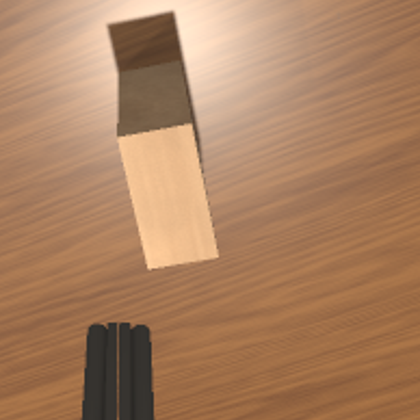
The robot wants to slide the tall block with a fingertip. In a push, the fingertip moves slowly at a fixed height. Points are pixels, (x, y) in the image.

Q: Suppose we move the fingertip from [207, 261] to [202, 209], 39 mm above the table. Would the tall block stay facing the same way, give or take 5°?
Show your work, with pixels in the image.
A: In the image, it goes mostly up.
The center of mass is at [165, 158]. Projected to the push's height, it's at [165, 166].
The push's line passes right of the center of mass.
Pushing up, right of the center of mass, turns it counterclockwise.
Answer: No.
